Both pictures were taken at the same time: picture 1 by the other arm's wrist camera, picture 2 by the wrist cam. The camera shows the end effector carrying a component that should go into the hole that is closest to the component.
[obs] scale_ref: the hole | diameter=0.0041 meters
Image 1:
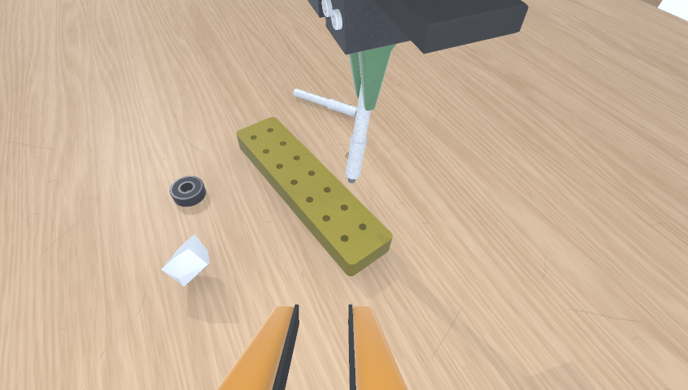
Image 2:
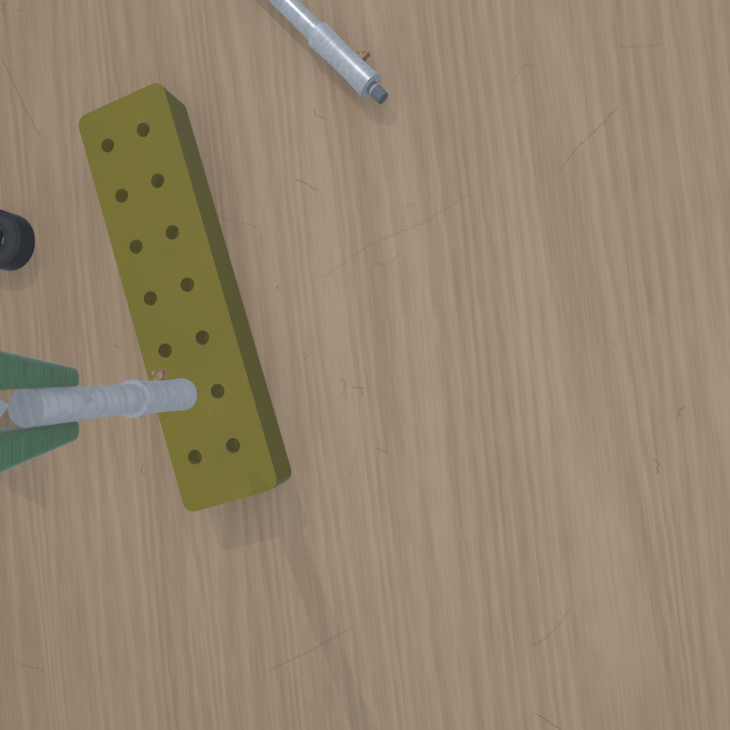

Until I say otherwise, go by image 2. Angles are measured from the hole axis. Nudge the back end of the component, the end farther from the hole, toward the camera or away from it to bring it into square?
Away from it
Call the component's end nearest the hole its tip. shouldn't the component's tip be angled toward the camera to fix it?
yes
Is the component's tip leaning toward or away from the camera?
It's leaning away from the camera.
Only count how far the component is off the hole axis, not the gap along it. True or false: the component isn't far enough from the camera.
True
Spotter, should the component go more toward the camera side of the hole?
No
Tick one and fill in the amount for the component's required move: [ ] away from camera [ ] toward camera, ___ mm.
Away from camera, 3.1 mm
